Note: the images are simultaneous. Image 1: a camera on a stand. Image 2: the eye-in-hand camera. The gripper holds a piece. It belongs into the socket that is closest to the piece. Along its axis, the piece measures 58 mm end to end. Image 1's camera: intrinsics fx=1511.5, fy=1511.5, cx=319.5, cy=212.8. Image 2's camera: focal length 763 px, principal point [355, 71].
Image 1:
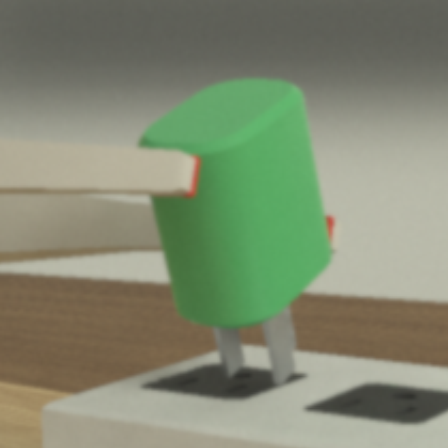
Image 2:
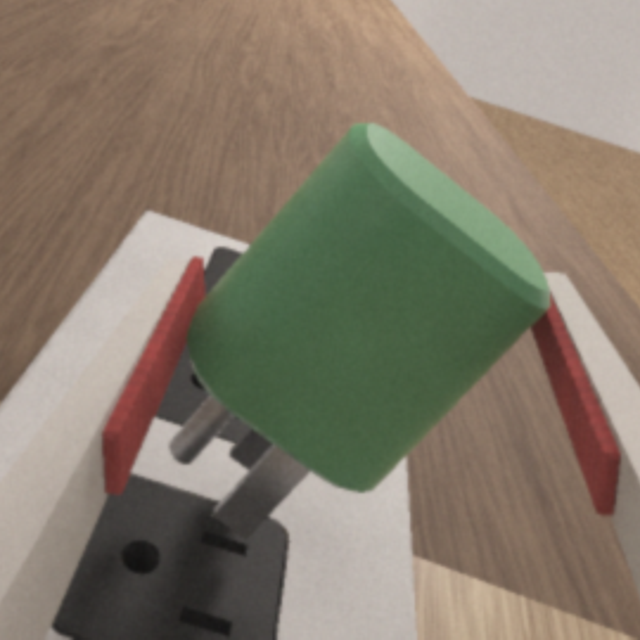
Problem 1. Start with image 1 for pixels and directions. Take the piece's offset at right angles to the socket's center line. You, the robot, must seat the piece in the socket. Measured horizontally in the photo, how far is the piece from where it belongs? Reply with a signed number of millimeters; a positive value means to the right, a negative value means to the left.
+10.2 mm
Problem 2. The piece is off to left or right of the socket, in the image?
Right
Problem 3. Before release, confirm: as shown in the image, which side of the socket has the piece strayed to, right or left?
Right
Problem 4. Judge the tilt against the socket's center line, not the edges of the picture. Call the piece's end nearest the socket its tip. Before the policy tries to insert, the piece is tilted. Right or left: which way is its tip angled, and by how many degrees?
Right, 10 degrees
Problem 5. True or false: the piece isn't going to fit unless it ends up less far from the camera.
False
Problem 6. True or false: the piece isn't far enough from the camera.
True
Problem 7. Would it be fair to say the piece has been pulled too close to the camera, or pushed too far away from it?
pulled
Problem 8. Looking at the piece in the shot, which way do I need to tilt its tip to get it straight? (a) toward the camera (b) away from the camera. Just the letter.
a
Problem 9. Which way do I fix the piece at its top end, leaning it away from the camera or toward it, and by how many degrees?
Away from the camera, 17°
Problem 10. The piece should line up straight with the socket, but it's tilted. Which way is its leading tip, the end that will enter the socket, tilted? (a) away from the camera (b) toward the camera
a
